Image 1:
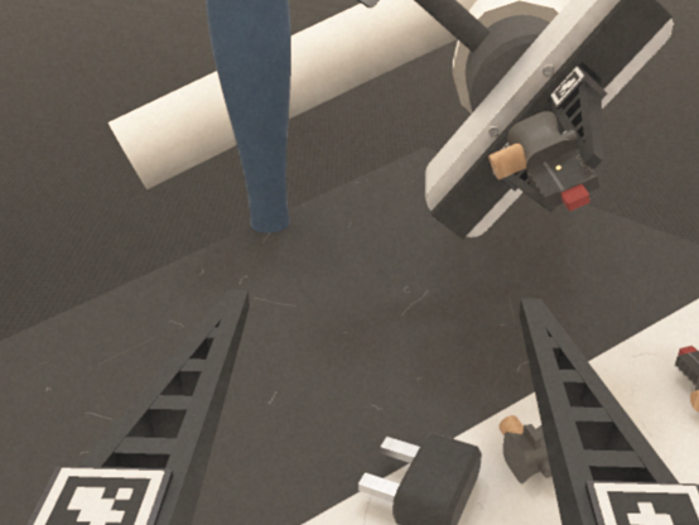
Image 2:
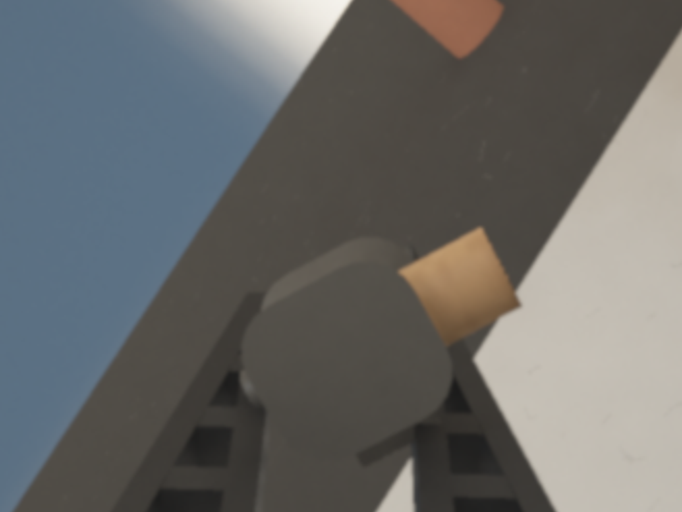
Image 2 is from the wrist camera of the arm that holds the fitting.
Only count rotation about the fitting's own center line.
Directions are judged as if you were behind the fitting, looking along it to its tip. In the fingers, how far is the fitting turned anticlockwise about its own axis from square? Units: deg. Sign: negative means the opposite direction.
30
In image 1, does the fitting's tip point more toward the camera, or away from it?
toward
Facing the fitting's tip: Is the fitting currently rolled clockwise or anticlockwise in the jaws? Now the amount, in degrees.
30° clockwise
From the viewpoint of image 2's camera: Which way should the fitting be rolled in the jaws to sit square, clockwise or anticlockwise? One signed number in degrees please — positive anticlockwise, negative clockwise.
-30
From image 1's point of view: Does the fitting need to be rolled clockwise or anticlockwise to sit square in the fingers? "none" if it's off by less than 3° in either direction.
anticlockwise
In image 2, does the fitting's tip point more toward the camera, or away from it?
away
